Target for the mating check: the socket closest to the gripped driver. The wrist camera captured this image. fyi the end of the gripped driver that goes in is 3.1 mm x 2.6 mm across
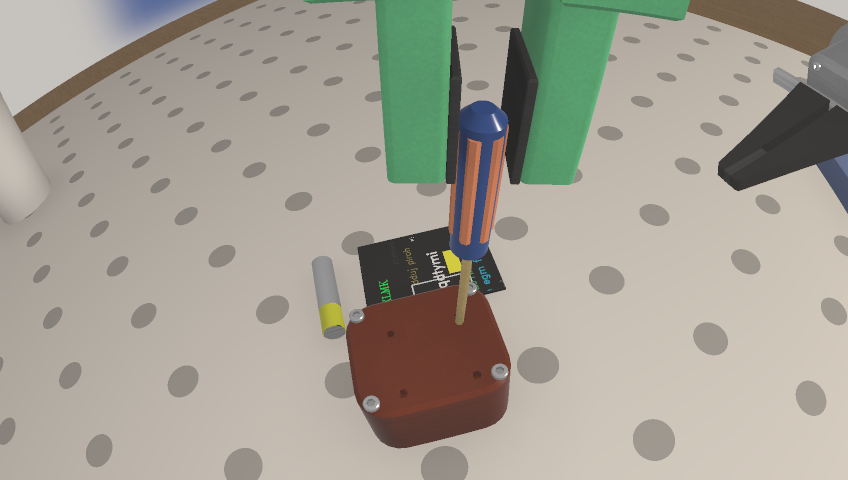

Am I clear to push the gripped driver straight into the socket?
Not yet. Swing the gripped driver's top 6.3° left and 6.1° farther from the camera, pivoting on its leading end. Twist it 12.7° counterclockwise, as seen from its top. Shift the gripped driver 2 mm farther from the camera. Then slide it straight in.
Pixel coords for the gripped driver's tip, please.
(459, 322)
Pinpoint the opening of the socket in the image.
(457, 317)
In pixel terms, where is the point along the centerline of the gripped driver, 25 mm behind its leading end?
(464, 283)
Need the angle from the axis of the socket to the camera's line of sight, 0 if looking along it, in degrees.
35.2
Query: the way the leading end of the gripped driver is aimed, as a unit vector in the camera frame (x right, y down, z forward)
[0.00, 0.63, 0.78]
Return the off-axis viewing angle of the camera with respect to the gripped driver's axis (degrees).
29.2
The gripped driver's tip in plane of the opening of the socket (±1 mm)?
Yes
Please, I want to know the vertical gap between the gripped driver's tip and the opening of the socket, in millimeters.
0
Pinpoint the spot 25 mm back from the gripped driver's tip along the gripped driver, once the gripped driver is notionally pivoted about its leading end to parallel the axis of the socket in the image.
(454, 277)
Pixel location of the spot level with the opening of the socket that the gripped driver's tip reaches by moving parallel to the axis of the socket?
(459, 322)
